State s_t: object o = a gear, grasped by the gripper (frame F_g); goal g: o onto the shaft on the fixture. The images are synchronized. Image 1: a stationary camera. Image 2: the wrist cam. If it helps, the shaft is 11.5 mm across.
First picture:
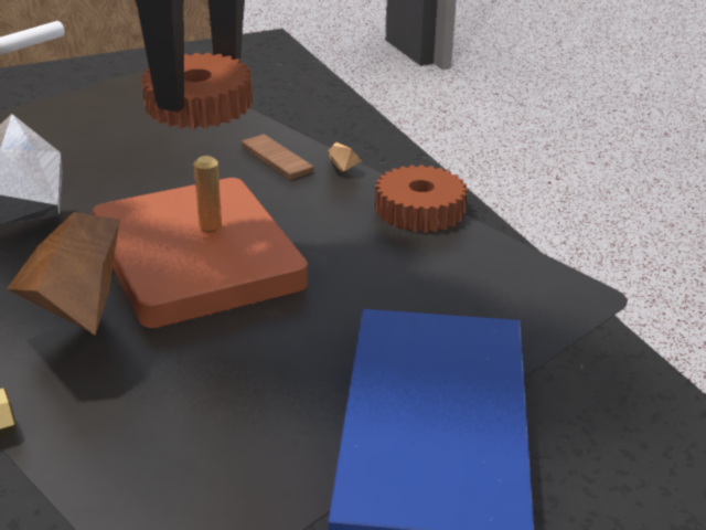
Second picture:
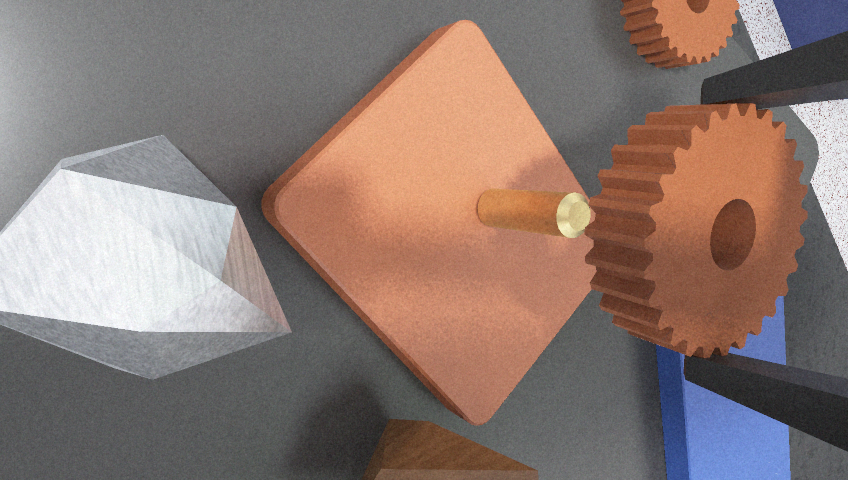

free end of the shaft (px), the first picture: x=205, y=159
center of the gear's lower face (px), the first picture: x=199, y=103
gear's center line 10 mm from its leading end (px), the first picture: x=197, y=83
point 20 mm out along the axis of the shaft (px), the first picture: x=202, y=120
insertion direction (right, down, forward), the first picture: [-0.02, 0.84, 0.54]
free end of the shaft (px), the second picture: x=579, y=216
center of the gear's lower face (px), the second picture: x=671, y=224
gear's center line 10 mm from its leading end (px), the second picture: x=713, y=231
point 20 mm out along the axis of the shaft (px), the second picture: x=643, y=222
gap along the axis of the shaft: 28.2 mm
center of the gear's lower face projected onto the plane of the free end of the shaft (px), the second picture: x=575, y=215
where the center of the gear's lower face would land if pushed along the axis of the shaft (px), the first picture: x=203, y=158

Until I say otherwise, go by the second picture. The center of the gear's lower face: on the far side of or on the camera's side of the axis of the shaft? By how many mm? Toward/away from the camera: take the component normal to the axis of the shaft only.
camera's side, 1.2 mm

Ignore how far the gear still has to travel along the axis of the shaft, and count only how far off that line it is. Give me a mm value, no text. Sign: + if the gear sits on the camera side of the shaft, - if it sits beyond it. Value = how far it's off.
1.2

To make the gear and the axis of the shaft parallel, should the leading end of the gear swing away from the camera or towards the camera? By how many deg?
0°

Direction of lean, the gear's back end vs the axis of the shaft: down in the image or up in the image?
down

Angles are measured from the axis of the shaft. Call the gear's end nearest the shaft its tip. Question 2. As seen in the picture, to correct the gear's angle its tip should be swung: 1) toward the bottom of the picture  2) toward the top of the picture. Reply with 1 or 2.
1
